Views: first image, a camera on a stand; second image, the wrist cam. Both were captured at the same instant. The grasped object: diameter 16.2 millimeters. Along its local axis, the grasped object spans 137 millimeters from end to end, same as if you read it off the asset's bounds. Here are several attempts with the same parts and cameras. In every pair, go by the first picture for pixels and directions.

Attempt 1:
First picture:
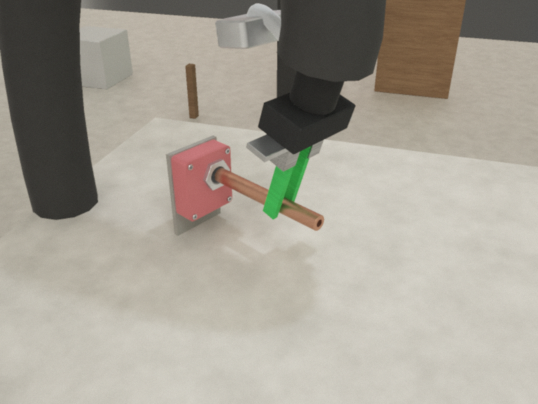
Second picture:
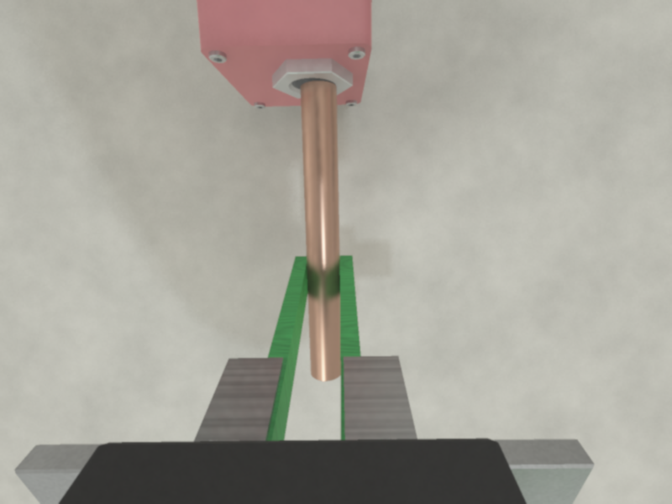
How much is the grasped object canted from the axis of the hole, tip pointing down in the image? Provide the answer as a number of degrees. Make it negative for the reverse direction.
0

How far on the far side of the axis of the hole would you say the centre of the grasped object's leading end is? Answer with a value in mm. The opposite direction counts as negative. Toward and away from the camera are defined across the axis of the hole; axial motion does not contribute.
2
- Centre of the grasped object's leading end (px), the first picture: (220, 174)
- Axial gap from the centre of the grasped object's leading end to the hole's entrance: 0 mm

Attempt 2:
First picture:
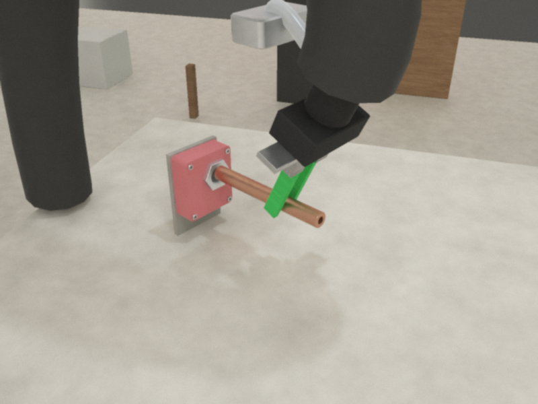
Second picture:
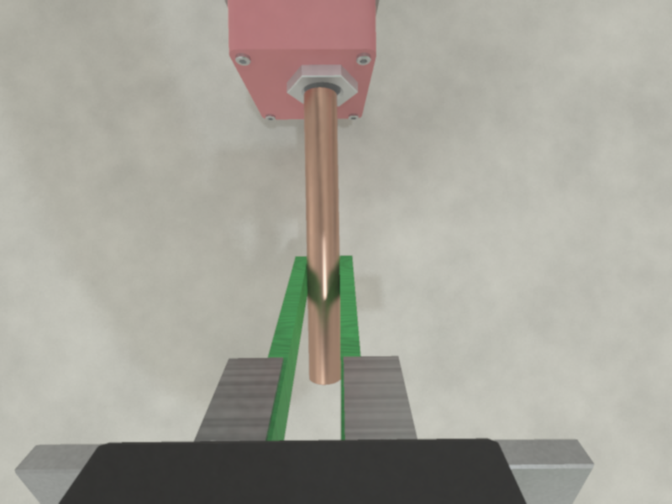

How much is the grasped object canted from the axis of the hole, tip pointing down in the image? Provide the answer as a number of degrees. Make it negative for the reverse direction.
0

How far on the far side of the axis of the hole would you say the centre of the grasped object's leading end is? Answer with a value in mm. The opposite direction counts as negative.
-4
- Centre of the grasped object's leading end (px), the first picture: (220, 172)
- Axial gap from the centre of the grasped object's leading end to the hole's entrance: 4 mm

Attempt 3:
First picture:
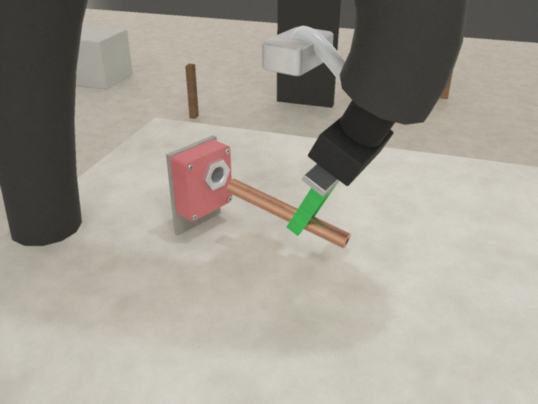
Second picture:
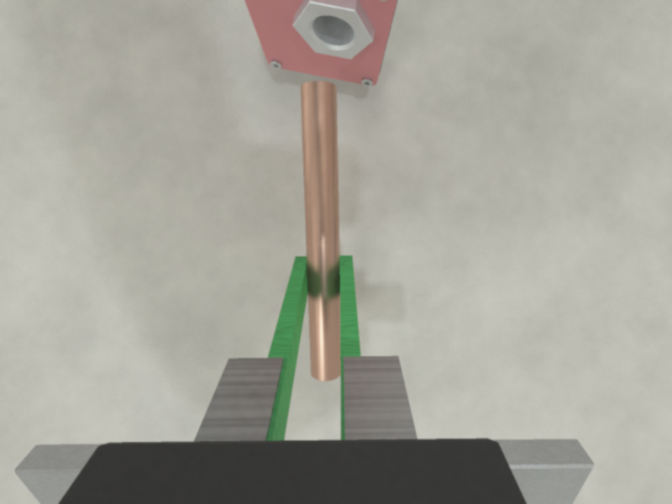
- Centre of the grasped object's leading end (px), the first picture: (231, 185)
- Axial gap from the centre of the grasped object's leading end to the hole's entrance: 22 mm

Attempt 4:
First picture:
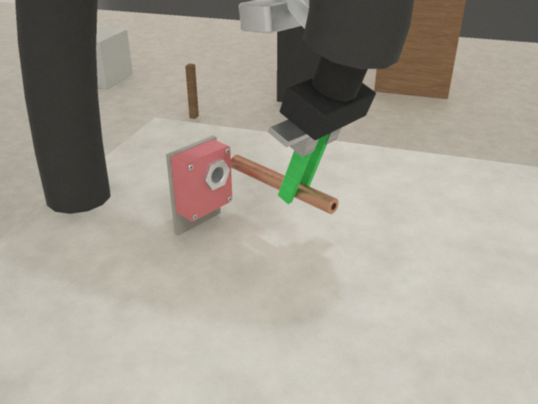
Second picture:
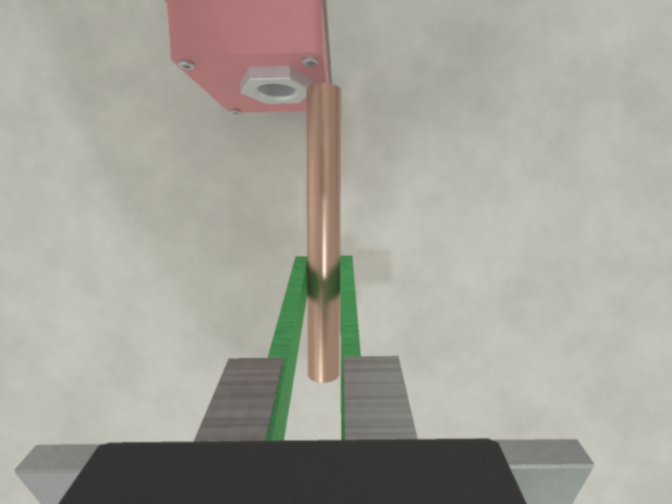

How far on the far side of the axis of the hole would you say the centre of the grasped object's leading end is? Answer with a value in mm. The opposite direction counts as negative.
13
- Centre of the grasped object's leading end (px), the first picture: (235, 161)
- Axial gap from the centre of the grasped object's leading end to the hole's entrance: 3 mm

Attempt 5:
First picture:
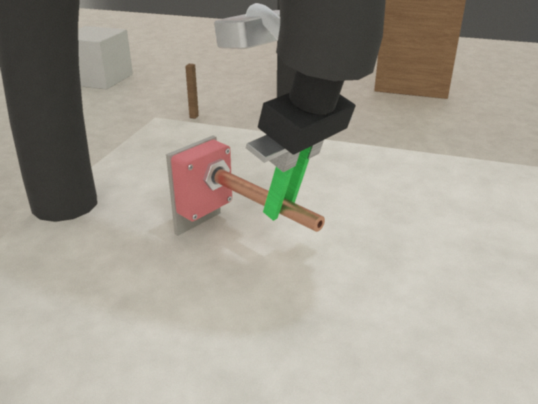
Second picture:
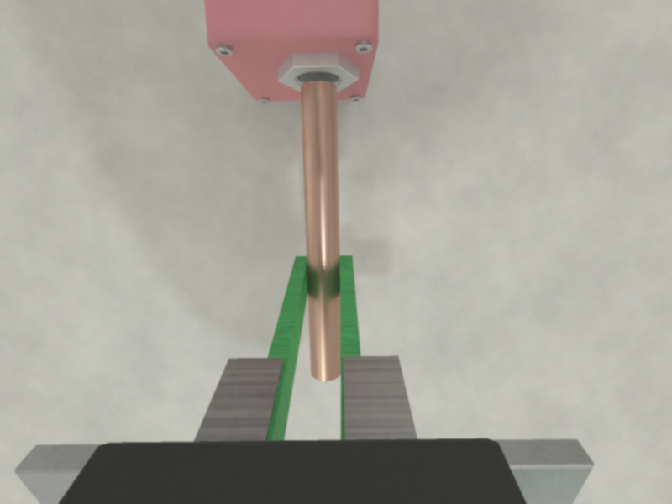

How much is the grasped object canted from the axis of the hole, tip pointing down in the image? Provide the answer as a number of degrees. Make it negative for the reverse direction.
0

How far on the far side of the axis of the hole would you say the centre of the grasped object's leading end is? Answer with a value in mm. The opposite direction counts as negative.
0
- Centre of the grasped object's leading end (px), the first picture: (220, 176)
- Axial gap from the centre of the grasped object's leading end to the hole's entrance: 3 mm
